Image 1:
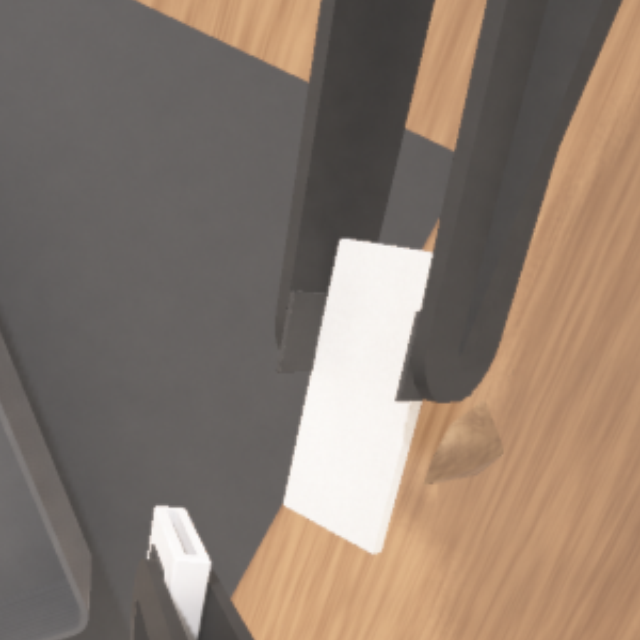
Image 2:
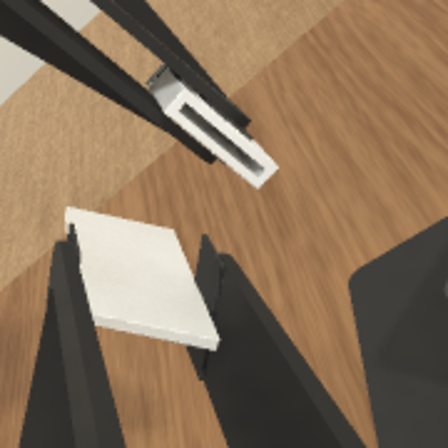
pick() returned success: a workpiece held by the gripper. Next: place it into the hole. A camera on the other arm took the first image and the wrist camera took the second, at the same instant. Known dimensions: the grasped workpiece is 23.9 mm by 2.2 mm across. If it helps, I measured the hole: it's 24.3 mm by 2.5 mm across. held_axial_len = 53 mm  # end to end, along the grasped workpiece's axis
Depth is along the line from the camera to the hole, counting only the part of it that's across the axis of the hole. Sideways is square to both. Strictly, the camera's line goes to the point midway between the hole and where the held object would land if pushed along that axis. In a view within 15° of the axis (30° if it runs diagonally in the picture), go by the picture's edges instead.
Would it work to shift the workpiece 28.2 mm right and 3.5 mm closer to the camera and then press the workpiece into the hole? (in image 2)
No. Tilt the workpiece's rear end 2° farther from the camera, pivoting on its leading end. Twist it 27° clockwise, as seen from its rear end. Then make that move, and slide it straight in.

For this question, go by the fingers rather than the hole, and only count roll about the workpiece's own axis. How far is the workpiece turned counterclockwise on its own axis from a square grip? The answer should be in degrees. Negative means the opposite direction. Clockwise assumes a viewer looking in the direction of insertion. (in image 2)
-7
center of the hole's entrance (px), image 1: [180, 531]
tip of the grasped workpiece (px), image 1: [329, 527]
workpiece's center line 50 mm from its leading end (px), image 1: [392, 264]
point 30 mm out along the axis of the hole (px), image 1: [203, 386]
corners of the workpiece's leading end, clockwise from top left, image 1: [283, 505], [291, 504], [380, 553], [372, 554]
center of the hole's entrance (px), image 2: [222, 140]
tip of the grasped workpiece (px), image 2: [119, 222]
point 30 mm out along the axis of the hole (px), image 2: [258, 185]
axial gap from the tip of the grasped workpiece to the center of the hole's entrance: 5.8 mm
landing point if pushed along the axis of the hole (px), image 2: [115, 212]
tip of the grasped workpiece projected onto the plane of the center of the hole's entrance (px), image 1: [323, 554]
